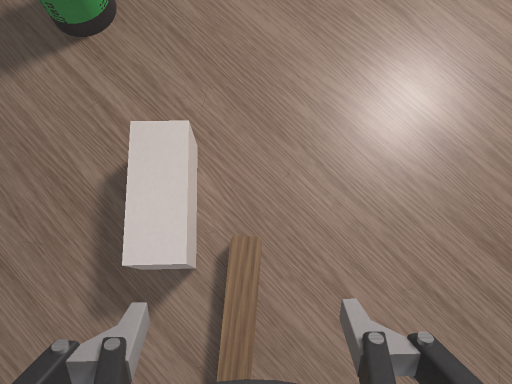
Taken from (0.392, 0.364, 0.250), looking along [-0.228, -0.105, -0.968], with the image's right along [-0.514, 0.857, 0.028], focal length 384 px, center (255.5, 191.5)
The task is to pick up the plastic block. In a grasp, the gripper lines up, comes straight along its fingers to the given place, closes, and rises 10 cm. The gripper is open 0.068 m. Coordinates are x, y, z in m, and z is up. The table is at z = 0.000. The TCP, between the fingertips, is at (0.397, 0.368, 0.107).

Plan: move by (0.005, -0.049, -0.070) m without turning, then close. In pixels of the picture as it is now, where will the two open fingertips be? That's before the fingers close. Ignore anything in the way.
(99, 266) and (226, 264)

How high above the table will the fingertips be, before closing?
0.037 m

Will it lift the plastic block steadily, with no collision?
Yes

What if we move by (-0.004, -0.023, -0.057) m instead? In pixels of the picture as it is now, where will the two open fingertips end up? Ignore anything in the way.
(141, 274) and (276, 272)
